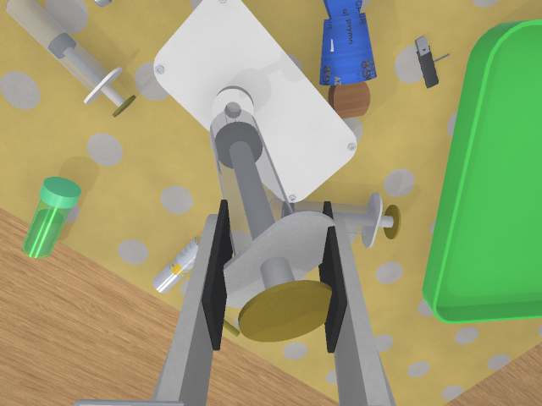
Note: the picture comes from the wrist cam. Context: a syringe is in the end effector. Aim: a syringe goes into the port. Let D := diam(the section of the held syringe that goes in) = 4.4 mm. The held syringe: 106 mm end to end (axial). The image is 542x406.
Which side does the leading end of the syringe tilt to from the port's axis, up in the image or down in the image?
up
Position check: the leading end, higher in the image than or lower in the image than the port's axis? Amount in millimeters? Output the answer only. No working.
higher, 1.6 mm
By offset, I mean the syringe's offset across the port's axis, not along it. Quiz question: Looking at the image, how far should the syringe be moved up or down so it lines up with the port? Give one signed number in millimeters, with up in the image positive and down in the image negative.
-1.6 mm
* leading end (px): (227, 109)
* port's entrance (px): (233, 110)
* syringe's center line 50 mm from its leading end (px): (247, 175)
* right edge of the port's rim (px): (241, 110)
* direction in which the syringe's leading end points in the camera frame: [-0.23, -0.66, 0.72]
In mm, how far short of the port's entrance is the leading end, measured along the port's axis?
Unclear from nearly end-on: about 4 to 22 mm. A look from the side would settle it.
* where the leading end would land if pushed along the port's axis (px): (228, 106)
